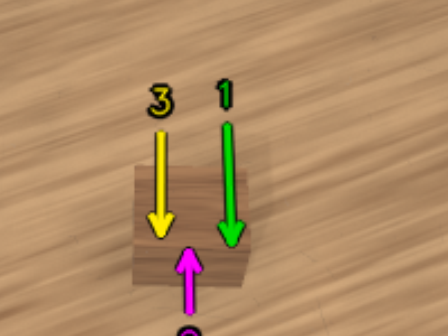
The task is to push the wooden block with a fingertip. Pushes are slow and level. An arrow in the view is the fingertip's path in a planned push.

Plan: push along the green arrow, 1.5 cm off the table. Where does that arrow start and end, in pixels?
From (227, 126) to (231, 242)

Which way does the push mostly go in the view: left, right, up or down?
down

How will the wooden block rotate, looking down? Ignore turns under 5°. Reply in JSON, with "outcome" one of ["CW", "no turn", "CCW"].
{"outcome": "CW"}
